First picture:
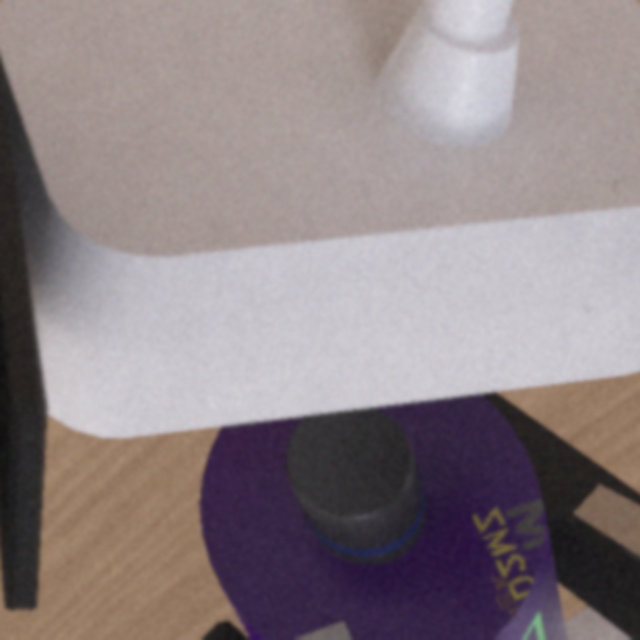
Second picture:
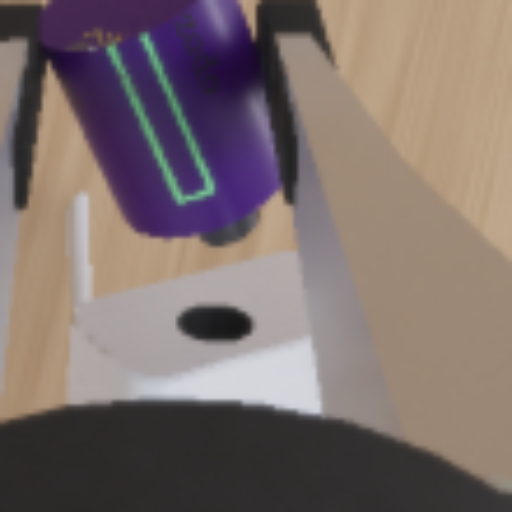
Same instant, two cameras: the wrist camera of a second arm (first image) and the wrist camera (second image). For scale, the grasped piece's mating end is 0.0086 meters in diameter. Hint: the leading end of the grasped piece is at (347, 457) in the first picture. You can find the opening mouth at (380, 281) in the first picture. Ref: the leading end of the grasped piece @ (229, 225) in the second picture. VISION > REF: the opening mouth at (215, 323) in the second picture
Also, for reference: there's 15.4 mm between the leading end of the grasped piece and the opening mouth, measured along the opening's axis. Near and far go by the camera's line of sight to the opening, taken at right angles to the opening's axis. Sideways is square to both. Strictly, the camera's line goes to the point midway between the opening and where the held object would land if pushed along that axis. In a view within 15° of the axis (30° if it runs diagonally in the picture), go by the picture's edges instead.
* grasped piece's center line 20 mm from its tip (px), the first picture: (387, 567)
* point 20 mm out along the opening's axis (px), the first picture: (316, 466)
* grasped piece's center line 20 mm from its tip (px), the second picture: (174, 99)
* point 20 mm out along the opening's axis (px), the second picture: (222, 185)
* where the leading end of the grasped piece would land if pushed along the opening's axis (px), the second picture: (224, 331)
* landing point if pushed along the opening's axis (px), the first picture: (400, 311)
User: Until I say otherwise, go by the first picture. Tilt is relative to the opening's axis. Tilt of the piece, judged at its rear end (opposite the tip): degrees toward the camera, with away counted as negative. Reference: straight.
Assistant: -19°
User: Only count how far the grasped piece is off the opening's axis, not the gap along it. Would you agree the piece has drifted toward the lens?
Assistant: Yes
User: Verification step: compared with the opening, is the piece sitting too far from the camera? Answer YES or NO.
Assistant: NO
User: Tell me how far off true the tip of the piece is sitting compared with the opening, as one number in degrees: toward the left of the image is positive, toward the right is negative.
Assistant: 16°
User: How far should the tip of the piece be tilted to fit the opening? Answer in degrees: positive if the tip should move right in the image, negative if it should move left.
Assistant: +16°
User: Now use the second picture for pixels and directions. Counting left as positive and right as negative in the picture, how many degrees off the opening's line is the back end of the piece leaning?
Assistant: 23°
